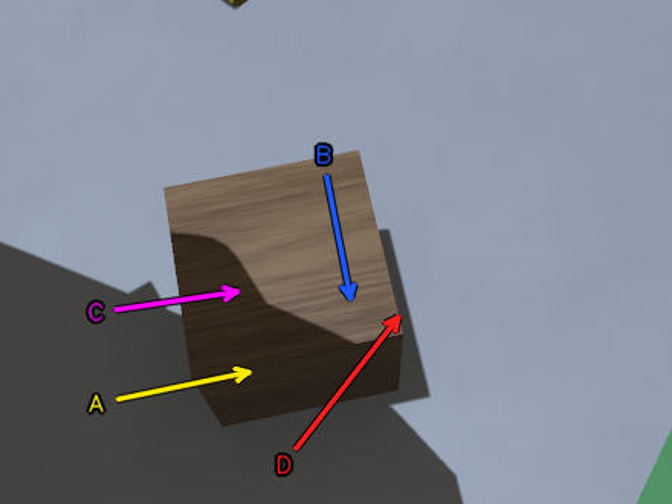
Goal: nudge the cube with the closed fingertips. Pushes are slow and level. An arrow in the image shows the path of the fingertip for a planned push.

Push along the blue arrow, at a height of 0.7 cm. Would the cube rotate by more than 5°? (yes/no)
yes
